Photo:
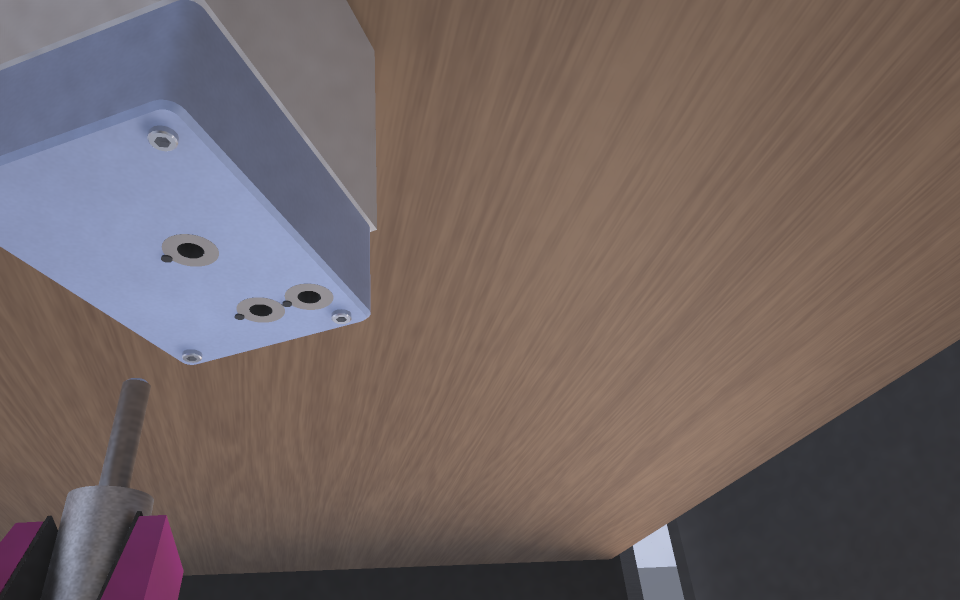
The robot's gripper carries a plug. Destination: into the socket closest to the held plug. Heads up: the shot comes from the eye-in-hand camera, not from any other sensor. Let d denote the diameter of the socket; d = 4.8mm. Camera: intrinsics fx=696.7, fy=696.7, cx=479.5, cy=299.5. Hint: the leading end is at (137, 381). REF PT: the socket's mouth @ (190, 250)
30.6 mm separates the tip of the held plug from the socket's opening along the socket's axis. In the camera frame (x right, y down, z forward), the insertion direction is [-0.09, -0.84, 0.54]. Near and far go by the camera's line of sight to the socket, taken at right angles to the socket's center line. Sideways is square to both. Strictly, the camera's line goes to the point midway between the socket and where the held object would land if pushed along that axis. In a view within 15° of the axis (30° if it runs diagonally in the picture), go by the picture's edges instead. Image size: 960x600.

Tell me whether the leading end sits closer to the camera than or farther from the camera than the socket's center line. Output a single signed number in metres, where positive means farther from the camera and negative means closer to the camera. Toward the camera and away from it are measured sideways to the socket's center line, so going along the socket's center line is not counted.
-0.006
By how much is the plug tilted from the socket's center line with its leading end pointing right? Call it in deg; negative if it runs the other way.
+1
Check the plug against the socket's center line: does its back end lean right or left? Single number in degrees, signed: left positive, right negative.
+1
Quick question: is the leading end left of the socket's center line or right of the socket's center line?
Left
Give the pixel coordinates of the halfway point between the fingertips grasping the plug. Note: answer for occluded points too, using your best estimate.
(105, 541)
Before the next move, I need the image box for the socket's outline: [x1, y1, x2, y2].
[176, 242, 204, 258]
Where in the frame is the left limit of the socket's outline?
(176, 248)
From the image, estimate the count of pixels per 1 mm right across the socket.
5.8
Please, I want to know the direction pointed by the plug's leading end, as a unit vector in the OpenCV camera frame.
[-0.07, -0.84, 0.54]
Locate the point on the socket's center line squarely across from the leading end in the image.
(165, 401)
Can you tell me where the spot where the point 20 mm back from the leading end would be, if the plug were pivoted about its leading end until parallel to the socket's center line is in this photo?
(112, 512)
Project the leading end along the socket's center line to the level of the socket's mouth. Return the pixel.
(167, 226)
